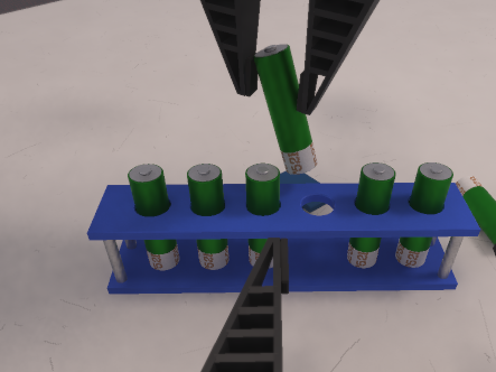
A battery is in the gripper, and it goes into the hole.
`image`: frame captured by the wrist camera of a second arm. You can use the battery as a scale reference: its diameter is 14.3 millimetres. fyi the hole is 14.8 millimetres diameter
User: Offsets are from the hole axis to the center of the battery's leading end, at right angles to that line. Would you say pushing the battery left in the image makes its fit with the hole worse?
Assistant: Yes

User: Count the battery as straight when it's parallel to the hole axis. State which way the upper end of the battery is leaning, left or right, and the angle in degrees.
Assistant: Left, 16.5 degrees

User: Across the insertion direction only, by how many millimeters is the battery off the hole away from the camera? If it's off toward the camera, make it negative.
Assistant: +13 mm

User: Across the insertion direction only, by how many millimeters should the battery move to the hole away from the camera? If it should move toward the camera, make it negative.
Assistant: -13 mm

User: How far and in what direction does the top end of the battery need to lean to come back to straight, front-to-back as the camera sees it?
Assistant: 5.0° toward the camera

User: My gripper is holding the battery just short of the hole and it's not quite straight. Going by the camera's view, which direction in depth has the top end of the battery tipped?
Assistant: Away from the camera
